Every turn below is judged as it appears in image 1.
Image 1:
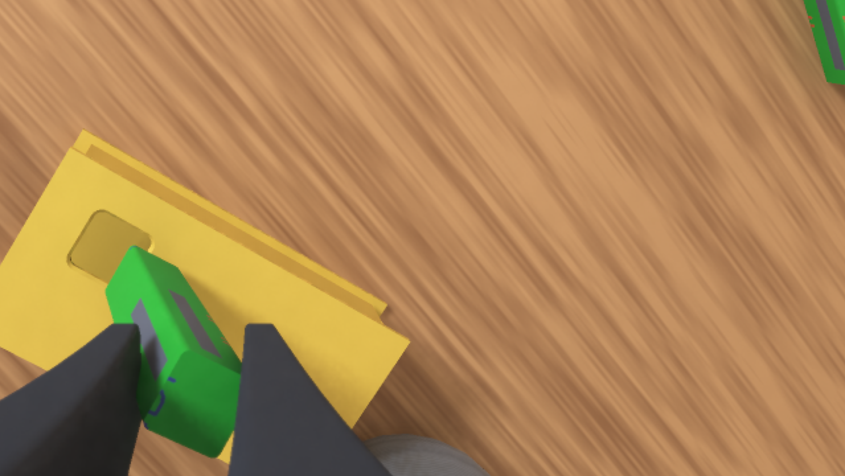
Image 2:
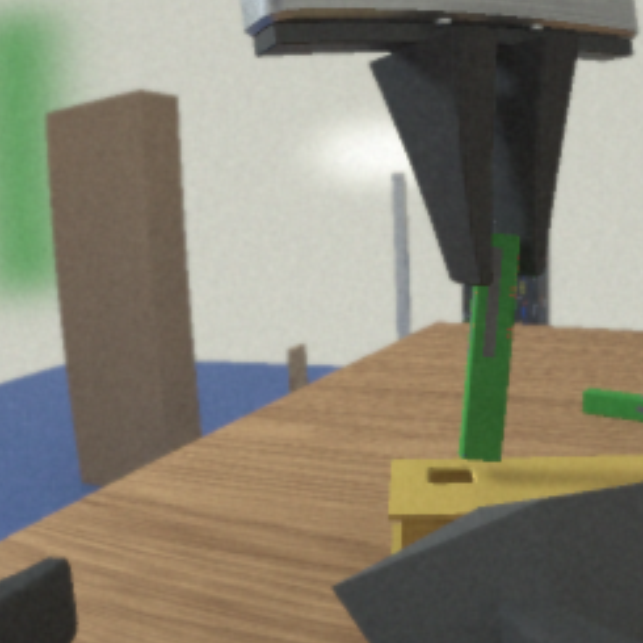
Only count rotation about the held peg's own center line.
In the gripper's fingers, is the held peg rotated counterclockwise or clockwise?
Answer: Clockwise
